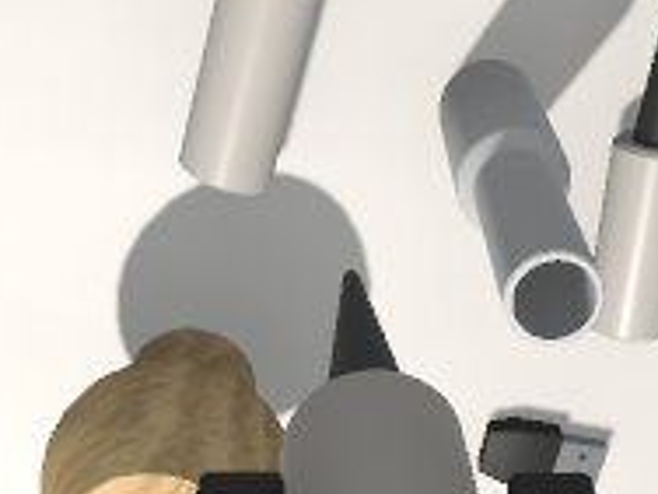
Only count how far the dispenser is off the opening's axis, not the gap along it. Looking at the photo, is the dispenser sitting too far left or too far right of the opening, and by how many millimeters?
Too far left, 28 mm

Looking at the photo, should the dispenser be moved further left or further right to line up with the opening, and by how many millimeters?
Further right, 28 mm

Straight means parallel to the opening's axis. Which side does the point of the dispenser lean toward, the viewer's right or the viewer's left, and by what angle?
The viewer's left, 2.5°

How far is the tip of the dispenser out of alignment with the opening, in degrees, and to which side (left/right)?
2.5 degrees, left

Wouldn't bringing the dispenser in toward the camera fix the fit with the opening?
No

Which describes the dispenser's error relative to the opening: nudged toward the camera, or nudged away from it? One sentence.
It's nudged toward the camera.

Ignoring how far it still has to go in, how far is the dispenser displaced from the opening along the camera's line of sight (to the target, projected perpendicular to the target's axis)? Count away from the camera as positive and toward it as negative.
-12 mm
